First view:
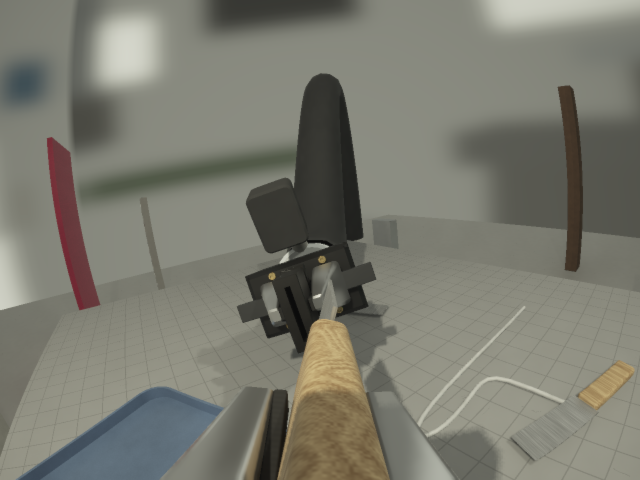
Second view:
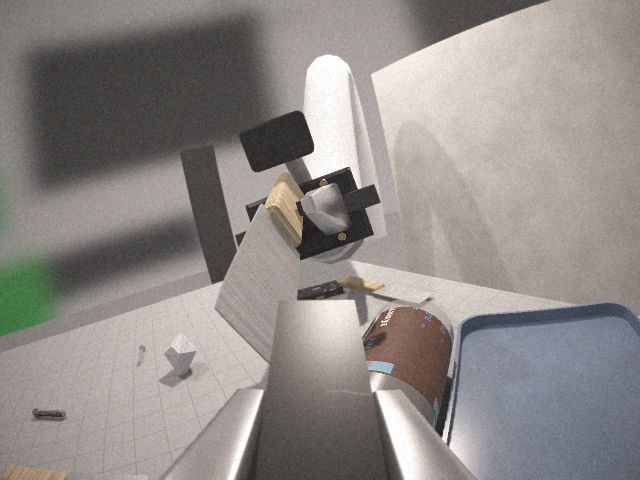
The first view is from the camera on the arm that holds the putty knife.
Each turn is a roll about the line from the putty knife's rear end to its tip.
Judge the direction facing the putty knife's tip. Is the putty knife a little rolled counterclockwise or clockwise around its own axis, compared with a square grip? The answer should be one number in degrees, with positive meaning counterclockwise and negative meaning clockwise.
12
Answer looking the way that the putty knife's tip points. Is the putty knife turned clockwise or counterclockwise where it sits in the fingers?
clockwise
